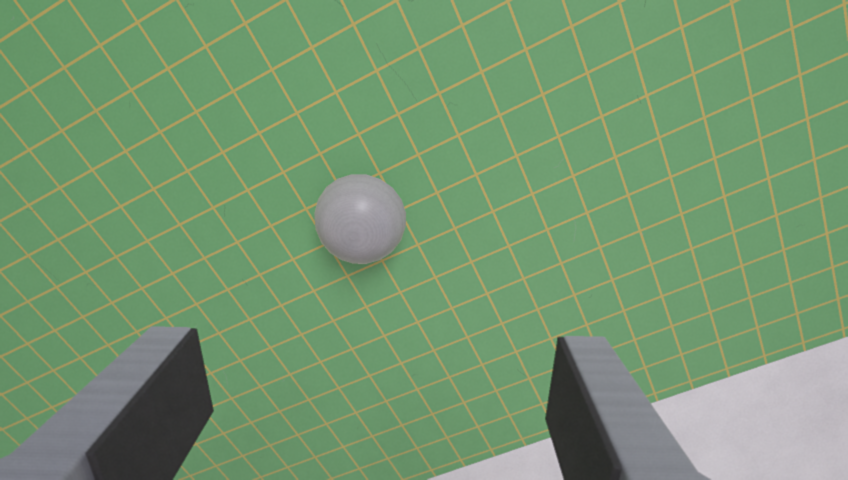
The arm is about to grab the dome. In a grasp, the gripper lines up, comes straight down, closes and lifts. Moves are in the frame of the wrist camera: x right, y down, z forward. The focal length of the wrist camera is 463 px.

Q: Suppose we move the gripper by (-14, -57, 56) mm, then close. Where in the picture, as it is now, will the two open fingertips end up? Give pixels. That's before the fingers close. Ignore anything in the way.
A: (243, 153) and (464, 157)

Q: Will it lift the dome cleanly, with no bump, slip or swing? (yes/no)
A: no

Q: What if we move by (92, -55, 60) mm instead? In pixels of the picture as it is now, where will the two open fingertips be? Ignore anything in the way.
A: (553, 162) and (769, 166)

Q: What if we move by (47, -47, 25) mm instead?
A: (423, 170) and (697, 176)
